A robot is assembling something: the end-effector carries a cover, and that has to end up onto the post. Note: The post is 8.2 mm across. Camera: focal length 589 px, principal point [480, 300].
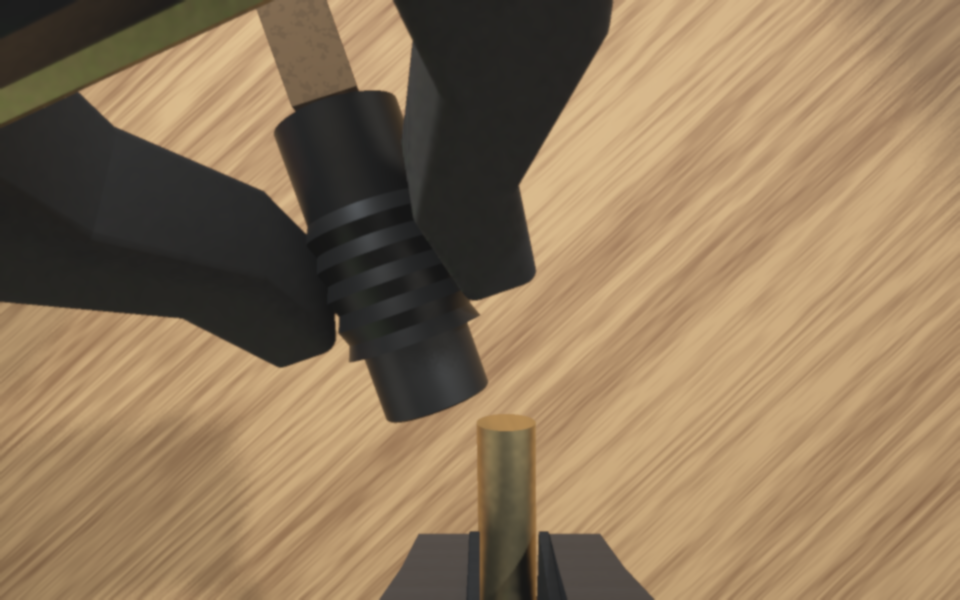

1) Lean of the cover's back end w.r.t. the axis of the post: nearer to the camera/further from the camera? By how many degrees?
further, 2°
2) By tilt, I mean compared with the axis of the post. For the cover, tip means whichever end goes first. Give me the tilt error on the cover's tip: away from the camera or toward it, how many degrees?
Toward the camera, 2°
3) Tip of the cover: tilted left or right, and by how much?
Right by 19°
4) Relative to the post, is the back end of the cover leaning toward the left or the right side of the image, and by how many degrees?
Toward the left side, 19 degrees
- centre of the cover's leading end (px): [438, 401]
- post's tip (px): [506, 422]
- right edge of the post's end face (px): [535, 421]
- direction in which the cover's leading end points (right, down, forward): [0.33, 0.94, 0.04]
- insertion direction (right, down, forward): [0.01, 1.00, 0.08]
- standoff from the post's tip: 0.0030 m
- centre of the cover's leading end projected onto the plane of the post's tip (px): [438, 422]
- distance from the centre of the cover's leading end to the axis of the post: 0.0092 m
